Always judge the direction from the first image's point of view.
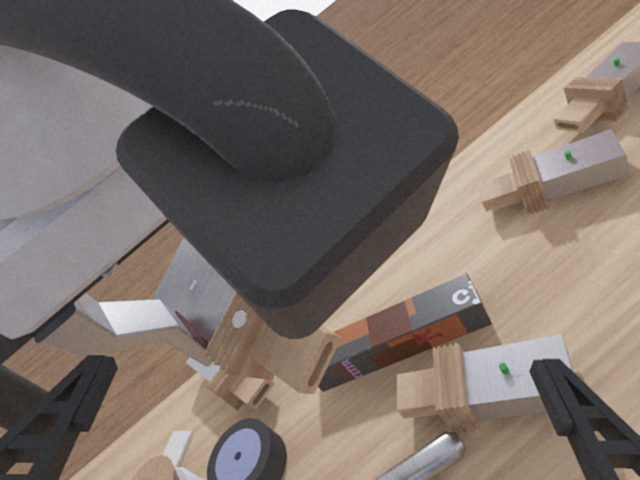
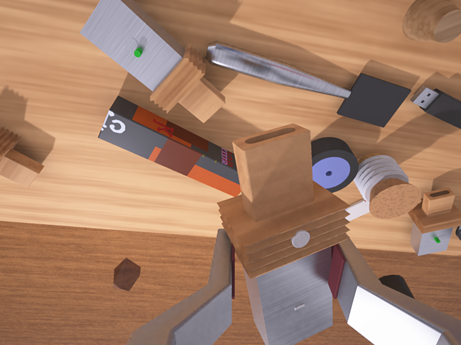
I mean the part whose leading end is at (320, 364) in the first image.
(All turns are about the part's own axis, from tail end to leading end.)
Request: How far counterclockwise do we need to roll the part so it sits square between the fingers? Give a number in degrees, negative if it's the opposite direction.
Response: -20
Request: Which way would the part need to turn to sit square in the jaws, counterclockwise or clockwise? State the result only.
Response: Clockwise
